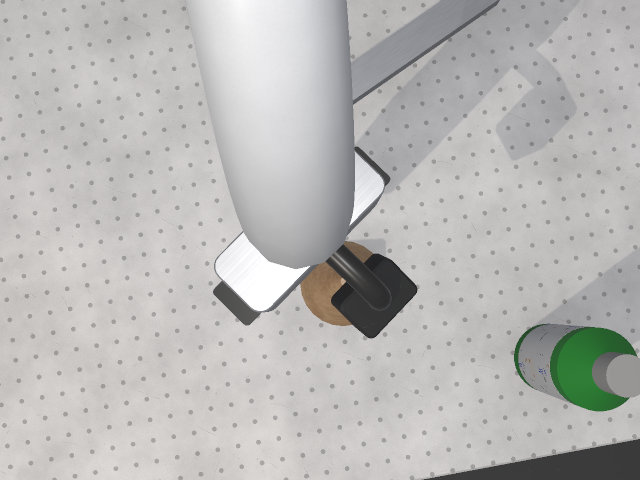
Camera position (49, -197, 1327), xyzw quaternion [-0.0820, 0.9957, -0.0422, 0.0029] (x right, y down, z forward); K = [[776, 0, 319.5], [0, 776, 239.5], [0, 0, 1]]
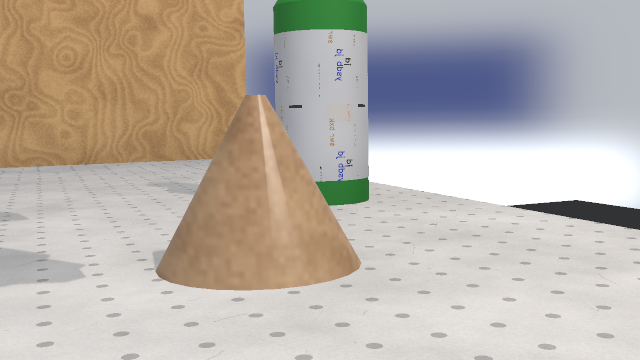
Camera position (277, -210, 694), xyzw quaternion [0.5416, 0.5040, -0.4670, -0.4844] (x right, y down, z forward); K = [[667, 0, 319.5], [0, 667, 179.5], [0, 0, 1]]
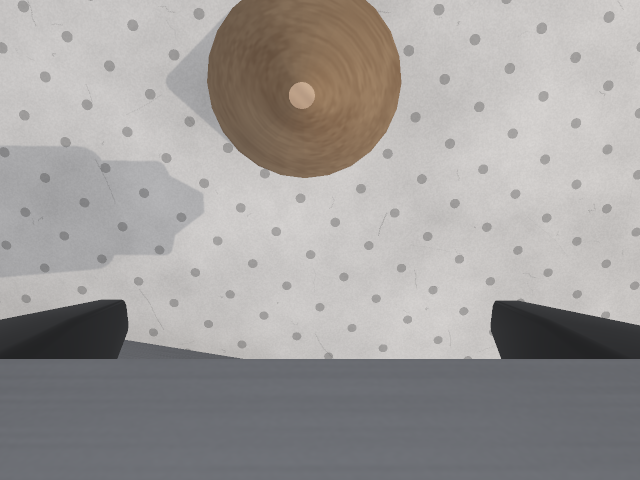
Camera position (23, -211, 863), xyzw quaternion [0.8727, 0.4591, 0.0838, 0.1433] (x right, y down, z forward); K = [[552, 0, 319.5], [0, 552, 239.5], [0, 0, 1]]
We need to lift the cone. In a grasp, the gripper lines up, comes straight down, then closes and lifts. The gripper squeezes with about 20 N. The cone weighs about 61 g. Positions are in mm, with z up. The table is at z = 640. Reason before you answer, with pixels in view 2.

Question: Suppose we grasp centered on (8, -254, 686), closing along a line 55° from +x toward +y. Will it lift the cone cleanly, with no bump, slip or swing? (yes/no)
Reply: Open fingertips: (103, 140) and (252, 140)
Their height above the table: 46 mm
Way in: a finger hits the cone at (247, 95).
Answer: no
